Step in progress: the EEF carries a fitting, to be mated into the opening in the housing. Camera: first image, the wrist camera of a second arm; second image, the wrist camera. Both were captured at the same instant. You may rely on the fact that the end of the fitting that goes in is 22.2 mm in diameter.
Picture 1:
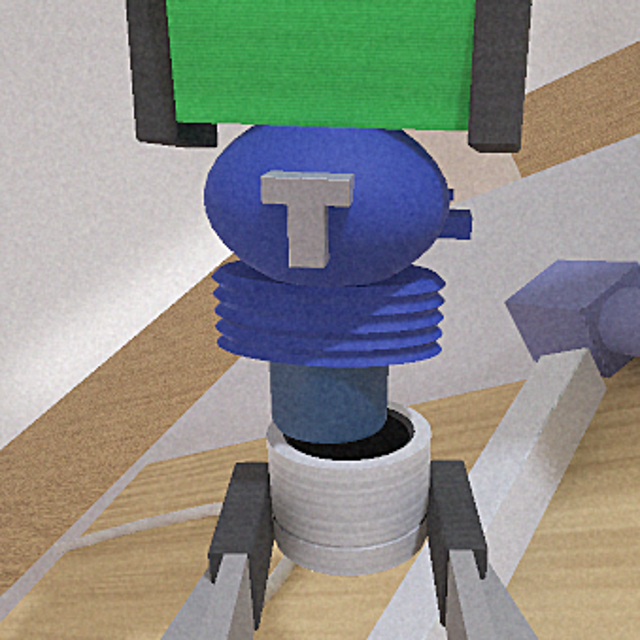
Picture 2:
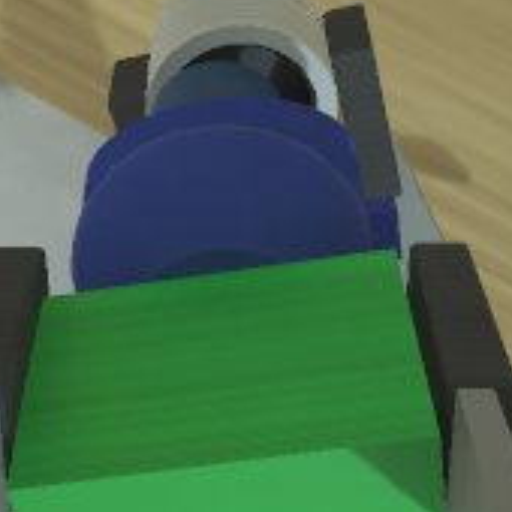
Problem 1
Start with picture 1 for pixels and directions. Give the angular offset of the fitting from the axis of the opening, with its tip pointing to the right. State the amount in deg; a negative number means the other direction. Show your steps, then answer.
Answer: Tip at (329, 419)
50 mm back along its center line: (327, 139)
If it were straight, that would be at (320, 140)
The difference has a component of 7.2 px to the right
At about 6.17 px/mm, that's 7.2 / 6.17 = 1.2 mm
Its tail end leans asin(1.2 / 50) = 1° that way, so its tip points to the left
Answer: -1
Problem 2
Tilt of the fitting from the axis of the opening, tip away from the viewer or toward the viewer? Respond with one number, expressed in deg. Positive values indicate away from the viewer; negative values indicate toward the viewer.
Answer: -1
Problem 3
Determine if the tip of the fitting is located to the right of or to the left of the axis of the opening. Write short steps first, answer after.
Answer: Tip at (329, 419), opening at (349, 429)
Gap along the axis ≈ 1.8 mm
Pushed straight in, it lands at (329, 427)
Its miss has a component of 19.1 px to the left
Scale that way ≈ 5.17 px/mm
Offset = 19.1 / 5.17 = 3.7 mm
Answer: left
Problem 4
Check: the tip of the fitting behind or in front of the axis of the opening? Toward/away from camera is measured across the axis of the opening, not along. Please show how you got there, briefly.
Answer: Picture 1: tip at (329, 419), opening at (349, 429)
Picture 2: tip at (218, 119), opening at (241, 113)
Let g be the gap along the axis, d the offset away from picture 1's camera, and s the offset to the right in picture 1
s ≈ -3.7 mm
In picture 1 it looks 2.0 mm out along the axis: 0.9 g + 0.44 d + 0.01 s = 2.0
In picture 2 it looks 0.9 mm out along the axis: 0.5 g - 0.84 d - 0.21 s = 0.9
Solving: g = 1.8 mm, d = 0.9 mm
Answer: behind
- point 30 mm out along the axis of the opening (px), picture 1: (346, 275)
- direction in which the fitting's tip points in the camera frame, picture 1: [-0.03, 0.89, 0.45]
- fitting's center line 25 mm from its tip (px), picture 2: (220, 203)
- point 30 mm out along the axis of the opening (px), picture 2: (244, 217)
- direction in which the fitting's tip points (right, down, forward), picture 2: [-0.02, -0.57, 0.82]
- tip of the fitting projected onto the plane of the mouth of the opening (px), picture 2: (218, 113)
